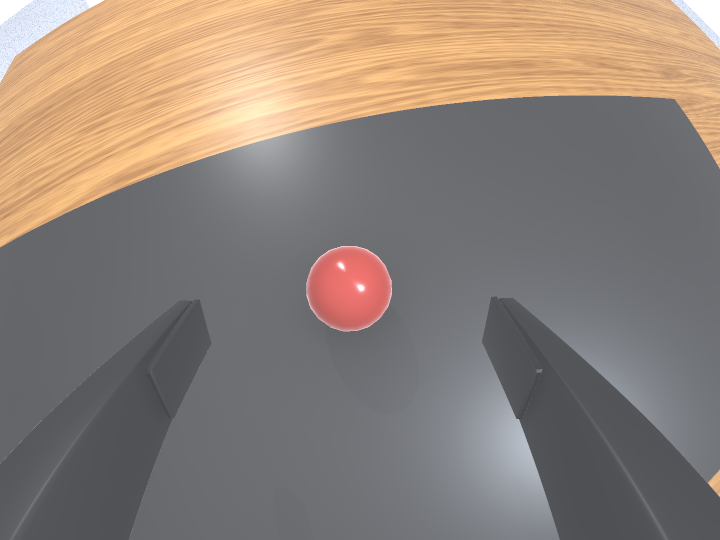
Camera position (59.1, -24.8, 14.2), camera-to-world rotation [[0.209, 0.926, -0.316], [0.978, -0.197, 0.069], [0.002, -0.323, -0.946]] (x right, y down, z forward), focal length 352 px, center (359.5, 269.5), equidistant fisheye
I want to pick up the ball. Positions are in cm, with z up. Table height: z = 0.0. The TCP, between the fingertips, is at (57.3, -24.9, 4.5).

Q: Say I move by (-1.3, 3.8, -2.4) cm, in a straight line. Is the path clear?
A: No

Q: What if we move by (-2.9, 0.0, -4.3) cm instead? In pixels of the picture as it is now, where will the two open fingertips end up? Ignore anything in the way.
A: (240, 276) and (432, 274)

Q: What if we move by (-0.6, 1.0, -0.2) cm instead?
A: (236, 299) and (505, 295)
